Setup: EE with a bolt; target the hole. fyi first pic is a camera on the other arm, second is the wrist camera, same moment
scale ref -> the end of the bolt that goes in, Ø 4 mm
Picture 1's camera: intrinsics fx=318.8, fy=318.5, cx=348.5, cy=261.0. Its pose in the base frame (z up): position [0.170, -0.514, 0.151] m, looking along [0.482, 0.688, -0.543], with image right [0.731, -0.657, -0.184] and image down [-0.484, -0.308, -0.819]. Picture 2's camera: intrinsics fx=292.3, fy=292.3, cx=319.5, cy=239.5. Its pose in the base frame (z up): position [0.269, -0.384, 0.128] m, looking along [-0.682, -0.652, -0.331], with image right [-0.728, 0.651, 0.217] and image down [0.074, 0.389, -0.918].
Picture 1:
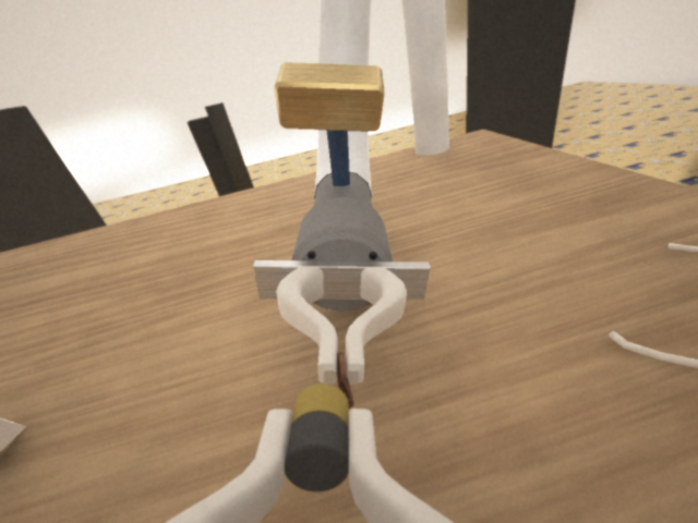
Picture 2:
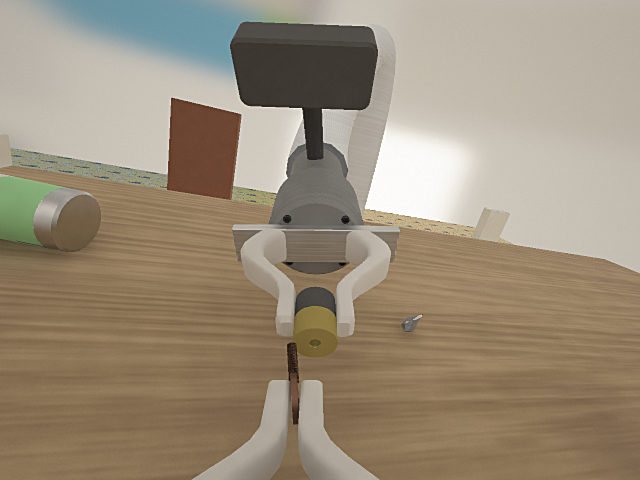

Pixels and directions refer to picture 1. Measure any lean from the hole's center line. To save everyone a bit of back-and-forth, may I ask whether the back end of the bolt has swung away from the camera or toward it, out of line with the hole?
Away
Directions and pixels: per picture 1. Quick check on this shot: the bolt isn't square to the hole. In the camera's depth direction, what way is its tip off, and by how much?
Toward the camera, 7°
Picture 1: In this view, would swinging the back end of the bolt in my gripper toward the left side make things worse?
Yes
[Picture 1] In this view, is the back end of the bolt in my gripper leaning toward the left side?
Yes
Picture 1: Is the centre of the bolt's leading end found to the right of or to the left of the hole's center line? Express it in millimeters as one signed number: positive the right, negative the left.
9.4
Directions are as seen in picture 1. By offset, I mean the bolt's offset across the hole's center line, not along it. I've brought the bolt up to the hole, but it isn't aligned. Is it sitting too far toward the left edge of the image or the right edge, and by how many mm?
The right edge, 9.4 mm
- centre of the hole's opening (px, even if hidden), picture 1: (321, 405)
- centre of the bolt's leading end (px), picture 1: (348, 404)
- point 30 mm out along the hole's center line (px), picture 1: (326, 353)
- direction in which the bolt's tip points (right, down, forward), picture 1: [0.15, 0.23, -0.96]
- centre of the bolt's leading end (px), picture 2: (291, 344)
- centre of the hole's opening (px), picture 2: (315, 343)
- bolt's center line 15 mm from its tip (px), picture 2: (294, 382)
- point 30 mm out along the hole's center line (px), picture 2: (314, 423)
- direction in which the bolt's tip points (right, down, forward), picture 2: [-0.13, -0.64, 0.76]
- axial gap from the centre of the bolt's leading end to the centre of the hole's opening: 0.5 mm
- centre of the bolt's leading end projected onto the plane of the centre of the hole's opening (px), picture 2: (291, 343)
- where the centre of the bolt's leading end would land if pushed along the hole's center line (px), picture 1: (348, 405)
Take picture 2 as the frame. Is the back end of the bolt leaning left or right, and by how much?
Right, 8°
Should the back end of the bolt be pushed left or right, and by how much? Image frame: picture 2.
Left, 8°
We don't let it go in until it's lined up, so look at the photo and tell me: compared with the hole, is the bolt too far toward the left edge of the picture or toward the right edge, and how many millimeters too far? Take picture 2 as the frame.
Toward the left edge, 9.4 mm
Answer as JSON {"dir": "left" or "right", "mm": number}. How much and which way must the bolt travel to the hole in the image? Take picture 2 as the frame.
{"dir": "right", "mm": 9.4}
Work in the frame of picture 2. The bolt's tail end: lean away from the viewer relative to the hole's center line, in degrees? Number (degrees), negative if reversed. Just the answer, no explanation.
6
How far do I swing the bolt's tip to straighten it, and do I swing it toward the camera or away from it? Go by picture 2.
6°, away from the camera
